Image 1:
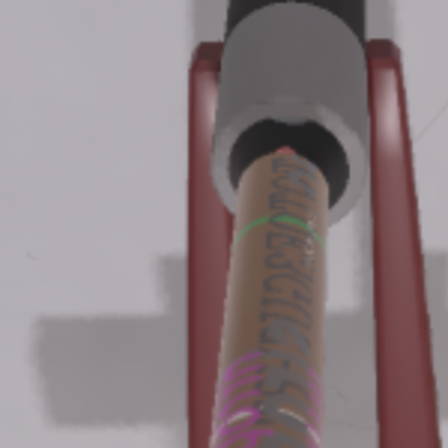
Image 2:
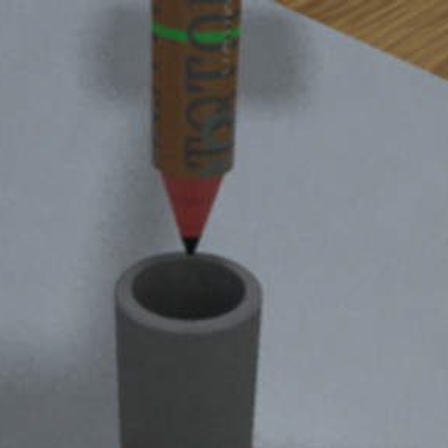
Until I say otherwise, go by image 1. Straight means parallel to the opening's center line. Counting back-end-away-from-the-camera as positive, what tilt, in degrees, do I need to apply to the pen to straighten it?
5 degrees
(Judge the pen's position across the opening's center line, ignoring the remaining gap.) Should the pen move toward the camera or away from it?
away
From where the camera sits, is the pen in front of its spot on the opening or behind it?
in front
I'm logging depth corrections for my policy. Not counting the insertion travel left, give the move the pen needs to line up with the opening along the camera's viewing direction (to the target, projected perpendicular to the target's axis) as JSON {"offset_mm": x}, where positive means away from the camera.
{"offset_mm": 4.4}
